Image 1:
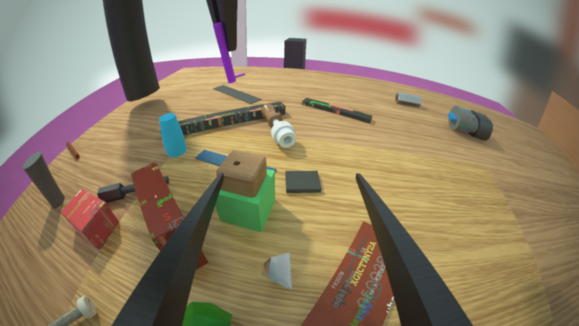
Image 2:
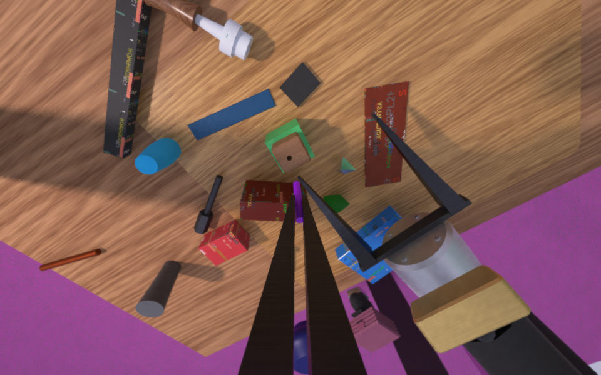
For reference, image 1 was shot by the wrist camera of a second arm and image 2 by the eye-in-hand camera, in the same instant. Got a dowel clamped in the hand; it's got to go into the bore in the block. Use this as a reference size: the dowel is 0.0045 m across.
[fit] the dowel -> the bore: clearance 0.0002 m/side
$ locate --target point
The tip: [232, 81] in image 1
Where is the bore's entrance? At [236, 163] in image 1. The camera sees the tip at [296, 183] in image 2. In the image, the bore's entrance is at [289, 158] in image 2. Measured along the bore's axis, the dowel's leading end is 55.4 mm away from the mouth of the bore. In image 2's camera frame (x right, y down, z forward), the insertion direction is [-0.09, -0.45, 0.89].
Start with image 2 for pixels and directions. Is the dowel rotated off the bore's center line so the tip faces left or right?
Right

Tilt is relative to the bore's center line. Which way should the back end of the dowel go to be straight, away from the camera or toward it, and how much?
Toward the camera, 11 degrees.

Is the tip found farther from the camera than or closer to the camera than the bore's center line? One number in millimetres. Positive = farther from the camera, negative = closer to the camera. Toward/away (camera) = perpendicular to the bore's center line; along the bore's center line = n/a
-2.0

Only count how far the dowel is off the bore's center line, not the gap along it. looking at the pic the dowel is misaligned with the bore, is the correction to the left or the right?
to the left
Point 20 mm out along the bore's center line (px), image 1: [233, 137]
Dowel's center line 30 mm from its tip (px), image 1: [218, 28]
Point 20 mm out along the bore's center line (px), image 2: [290, 166]
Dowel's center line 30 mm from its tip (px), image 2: [299, 217]
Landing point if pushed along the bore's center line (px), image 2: [291, 155]
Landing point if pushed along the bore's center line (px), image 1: [241, 162]

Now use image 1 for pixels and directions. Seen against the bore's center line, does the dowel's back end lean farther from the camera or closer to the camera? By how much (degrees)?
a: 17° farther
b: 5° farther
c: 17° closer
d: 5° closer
d

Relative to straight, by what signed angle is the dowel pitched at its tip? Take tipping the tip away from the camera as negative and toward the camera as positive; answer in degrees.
-5°
